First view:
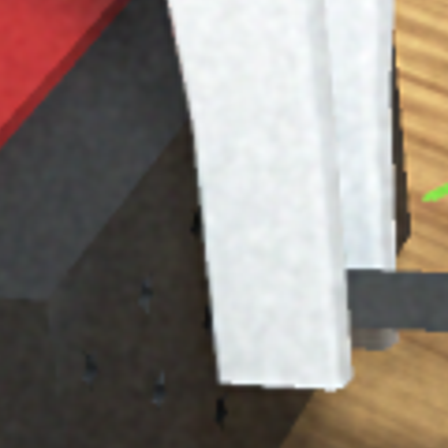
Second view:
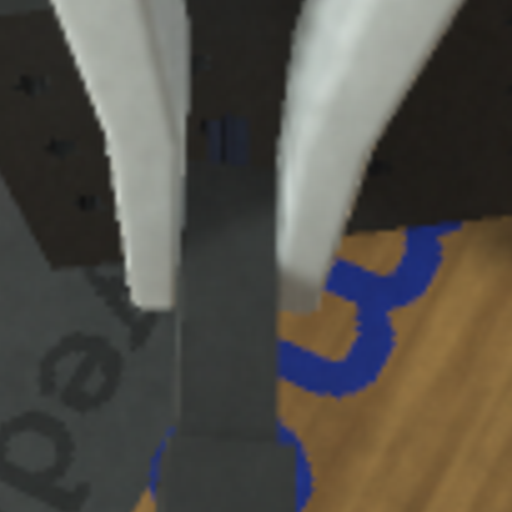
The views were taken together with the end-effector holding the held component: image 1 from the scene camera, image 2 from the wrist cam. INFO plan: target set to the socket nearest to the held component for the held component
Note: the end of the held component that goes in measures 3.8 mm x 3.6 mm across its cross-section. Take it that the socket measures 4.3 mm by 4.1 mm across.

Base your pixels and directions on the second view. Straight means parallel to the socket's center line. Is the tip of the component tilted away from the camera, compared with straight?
Yes
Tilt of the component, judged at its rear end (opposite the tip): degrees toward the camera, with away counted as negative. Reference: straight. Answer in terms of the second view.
2°
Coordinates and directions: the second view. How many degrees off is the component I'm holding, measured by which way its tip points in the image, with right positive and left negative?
3°
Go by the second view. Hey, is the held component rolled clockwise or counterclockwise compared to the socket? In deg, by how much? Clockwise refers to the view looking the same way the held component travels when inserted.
Hard to tell from this view: probably between 35° clockwise and 6° clockwise. A closer look or another angle would help.
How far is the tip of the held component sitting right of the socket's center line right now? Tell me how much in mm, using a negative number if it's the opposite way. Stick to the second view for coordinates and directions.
3
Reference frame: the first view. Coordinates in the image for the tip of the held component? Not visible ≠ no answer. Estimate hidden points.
[217, 290]
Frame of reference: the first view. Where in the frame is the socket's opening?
[145, 292]
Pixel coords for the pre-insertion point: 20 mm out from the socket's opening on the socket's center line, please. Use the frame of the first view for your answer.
[338, 306]
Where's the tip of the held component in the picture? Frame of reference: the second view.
[229, 123]
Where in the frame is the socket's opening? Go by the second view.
[192, 64]
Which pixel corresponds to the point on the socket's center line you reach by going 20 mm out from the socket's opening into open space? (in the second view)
[201, 253]
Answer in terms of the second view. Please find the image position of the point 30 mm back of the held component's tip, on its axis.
[225, 418]
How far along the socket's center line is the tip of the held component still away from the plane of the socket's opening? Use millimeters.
6 mm
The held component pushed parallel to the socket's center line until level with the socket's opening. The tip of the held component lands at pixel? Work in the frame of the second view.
[226, 65]
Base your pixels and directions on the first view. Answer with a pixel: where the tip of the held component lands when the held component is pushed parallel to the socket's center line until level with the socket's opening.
[157, 286]
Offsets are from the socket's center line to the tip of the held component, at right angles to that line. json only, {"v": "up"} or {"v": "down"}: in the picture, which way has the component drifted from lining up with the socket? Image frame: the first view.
{"v": "up"}
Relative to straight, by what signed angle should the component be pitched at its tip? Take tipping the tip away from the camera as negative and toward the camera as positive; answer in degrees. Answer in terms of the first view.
+4°
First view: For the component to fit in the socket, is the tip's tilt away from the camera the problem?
Yes
